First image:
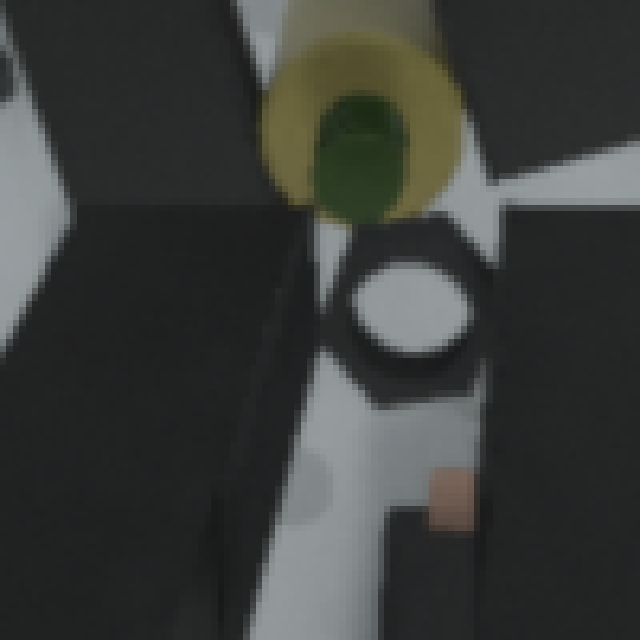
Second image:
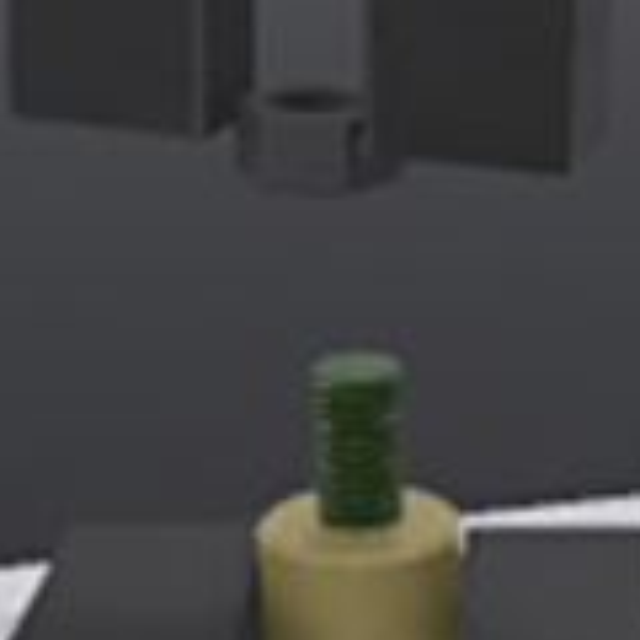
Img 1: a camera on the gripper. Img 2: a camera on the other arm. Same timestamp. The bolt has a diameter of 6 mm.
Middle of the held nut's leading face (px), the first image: (414, 294)
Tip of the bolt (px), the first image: (358, 180)
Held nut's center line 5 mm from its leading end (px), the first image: (409, 322)
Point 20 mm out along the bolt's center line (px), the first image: (347, 284)
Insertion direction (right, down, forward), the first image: [-0.02, -0.15, 0.99]
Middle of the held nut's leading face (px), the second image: (318, 177)
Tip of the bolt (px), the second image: (356, 366)
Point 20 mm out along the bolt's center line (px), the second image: (347, 62)
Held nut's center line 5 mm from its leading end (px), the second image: (319, 102)
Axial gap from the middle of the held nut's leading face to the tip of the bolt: 12 mm
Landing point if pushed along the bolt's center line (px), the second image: (323, 346)
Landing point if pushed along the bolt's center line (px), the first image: (416, 234)
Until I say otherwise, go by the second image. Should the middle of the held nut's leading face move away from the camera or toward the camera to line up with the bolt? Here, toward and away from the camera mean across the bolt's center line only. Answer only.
Toward
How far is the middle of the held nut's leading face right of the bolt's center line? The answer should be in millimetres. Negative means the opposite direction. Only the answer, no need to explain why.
-2
